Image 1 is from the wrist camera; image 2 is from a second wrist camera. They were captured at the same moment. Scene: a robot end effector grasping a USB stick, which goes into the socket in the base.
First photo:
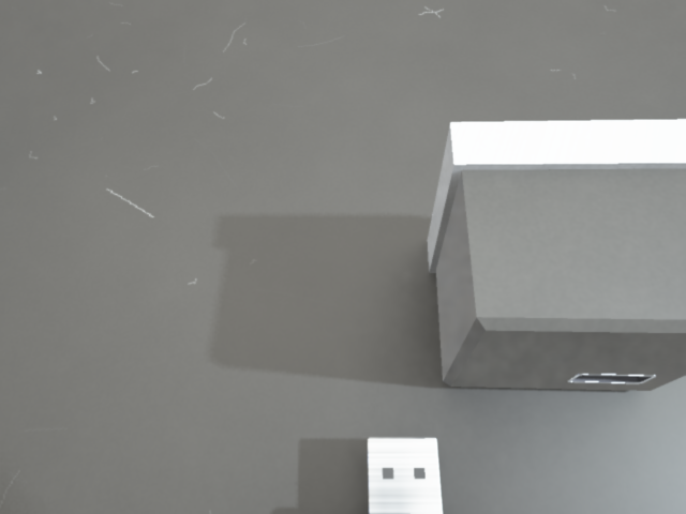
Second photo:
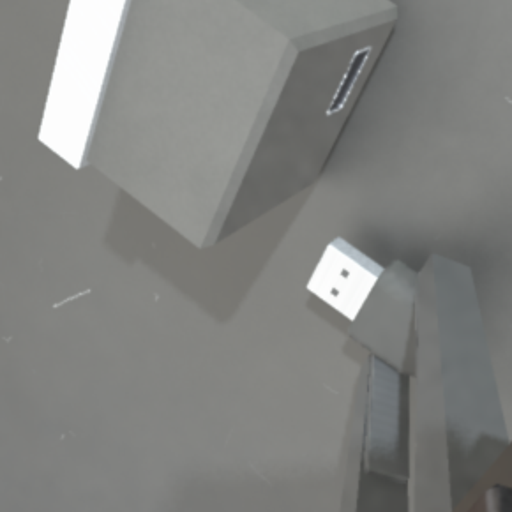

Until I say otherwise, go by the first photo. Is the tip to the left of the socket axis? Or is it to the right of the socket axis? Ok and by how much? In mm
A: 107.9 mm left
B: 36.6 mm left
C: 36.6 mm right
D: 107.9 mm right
B
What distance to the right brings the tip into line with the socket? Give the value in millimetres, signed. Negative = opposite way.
36.6
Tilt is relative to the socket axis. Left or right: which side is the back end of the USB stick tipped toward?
Right
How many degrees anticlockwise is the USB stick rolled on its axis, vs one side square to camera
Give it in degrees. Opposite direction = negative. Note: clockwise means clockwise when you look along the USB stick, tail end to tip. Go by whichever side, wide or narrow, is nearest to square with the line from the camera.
-3.7
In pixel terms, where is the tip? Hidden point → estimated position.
[401, 438]
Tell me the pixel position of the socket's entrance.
[610, 378]
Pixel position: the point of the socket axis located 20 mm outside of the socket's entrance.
[638, 504]
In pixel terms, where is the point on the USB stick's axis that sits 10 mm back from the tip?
[404, 501]
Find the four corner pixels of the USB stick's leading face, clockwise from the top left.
[367, 437], [436, 437], [433, 440], [367, 440]
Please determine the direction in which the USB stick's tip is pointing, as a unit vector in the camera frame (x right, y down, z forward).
[0.00, -0.89, 0.45]
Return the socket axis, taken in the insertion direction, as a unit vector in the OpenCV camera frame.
[0.03, -0.89, 0.46]
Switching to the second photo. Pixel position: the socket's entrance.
[348, 81]
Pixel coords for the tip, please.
[322, 261]
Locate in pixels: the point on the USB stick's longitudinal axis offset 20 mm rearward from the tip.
[403, 319]
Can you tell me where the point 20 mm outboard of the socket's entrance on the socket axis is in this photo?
[441, 149]
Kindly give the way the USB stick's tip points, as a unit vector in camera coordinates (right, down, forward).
[-0.81, -0.57, 0.11]
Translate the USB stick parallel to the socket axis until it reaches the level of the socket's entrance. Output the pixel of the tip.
[280, 229]
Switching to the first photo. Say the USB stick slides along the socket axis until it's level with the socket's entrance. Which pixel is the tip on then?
[400, 378]
